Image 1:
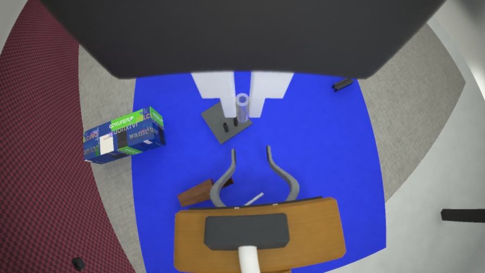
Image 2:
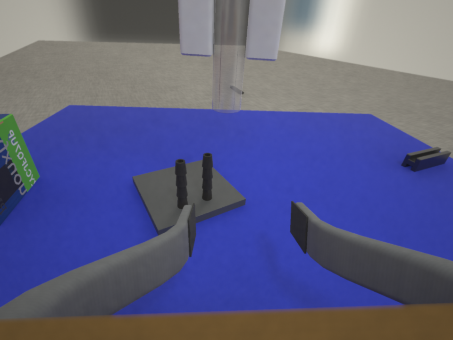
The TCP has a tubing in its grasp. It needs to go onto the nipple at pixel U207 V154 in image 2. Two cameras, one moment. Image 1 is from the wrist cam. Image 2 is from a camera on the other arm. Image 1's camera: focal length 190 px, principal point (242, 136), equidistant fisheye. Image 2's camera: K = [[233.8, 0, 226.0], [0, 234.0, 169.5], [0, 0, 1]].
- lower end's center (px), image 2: (226, 109)
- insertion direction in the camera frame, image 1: [0.00, 0.24, 0.97]
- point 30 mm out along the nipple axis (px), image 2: (208, 93)
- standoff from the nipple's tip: 26.5 mm
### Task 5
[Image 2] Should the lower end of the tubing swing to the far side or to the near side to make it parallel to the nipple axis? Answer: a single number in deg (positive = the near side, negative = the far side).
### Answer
0
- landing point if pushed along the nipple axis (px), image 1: (242, 125)
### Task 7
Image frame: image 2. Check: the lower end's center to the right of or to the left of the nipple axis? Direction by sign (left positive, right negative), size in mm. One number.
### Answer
-7.6
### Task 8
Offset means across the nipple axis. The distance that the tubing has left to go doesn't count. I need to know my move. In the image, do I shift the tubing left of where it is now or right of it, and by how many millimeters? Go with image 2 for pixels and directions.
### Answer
Left of it, 7.6 mm
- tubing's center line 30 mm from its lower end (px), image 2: (230, 21)
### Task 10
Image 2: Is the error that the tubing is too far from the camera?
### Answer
No
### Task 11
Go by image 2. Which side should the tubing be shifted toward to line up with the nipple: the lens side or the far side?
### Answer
the far side
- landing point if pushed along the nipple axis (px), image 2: (223, 165)
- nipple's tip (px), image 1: (235, 117)
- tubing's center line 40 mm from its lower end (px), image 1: (242, 101)
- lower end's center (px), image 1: (242, 117)
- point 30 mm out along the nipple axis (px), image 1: (234, 107)
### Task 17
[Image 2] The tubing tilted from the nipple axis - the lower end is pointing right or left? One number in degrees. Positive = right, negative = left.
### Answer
0
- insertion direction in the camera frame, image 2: [-0.05, 0.85, 0.52]
